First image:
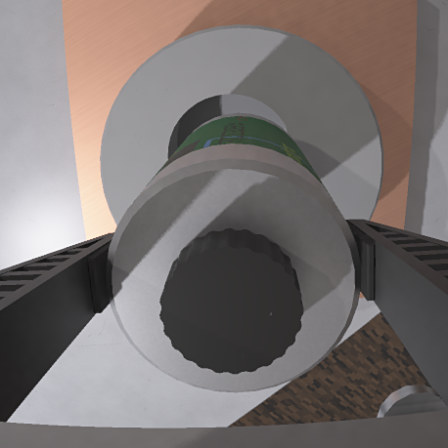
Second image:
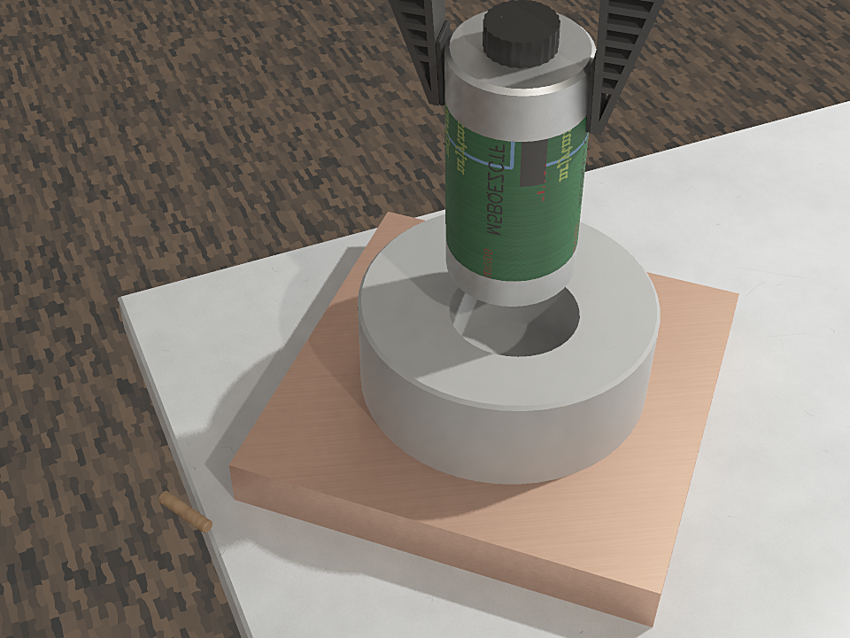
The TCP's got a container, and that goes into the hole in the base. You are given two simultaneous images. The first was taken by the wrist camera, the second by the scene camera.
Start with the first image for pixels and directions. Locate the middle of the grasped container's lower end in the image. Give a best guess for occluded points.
(239, 178)

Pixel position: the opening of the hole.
(230, 156)

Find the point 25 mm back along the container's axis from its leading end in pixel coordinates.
(238, 191)

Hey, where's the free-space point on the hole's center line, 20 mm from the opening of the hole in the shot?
(229, 166)

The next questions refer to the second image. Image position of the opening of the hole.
(514, 310)

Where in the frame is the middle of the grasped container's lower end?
(510, 262)

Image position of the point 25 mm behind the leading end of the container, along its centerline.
(512, 224)

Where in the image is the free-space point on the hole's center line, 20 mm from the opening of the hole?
(516, 280)

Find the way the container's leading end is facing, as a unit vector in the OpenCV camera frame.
[0.02, 0.69, 0.73]

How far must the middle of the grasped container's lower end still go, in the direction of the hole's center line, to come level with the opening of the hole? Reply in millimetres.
25.8 mm

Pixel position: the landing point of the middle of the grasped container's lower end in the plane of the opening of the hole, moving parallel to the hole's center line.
(507, 302)

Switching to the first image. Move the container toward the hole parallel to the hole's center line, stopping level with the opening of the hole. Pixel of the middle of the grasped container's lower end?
(240, 164)

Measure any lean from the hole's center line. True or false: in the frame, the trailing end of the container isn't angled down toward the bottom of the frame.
True

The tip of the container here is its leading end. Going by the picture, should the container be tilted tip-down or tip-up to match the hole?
tip-up

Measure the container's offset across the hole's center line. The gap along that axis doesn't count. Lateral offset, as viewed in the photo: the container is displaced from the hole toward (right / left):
Right

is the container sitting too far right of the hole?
yes

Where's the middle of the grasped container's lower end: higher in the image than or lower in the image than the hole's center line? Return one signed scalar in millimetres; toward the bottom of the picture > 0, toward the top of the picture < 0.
4.5

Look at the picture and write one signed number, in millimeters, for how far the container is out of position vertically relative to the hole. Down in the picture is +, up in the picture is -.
+4.5 mm

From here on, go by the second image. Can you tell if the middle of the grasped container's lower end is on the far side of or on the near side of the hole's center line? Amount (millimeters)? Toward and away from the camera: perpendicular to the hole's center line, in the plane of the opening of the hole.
5.8 mm to the far side
